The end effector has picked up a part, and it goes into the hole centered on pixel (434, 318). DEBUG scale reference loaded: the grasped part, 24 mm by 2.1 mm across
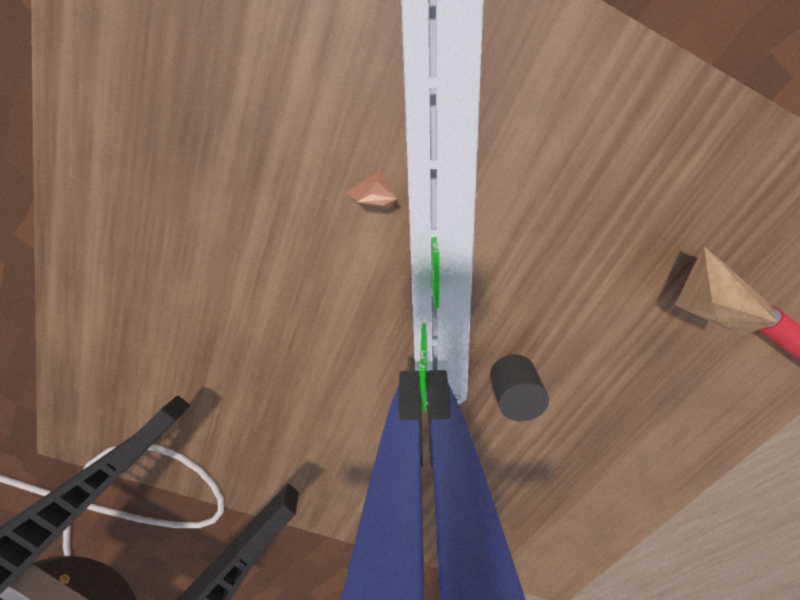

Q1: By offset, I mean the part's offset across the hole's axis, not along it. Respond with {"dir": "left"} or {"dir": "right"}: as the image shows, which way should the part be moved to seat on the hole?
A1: {"dir": "right"}
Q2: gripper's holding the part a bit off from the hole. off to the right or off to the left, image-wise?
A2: to the left
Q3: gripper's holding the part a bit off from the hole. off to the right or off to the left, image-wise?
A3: to the left
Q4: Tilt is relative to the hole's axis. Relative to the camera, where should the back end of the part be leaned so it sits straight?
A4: Toward the camera
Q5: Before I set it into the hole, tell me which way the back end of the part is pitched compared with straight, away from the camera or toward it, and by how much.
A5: Away from the camera by 5°
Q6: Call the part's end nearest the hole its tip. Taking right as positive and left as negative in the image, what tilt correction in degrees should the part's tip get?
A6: -3°
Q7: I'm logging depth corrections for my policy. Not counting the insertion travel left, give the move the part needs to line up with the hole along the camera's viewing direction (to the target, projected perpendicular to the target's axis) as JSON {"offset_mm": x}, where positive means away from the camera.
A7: {"offset_mm": -11.9}
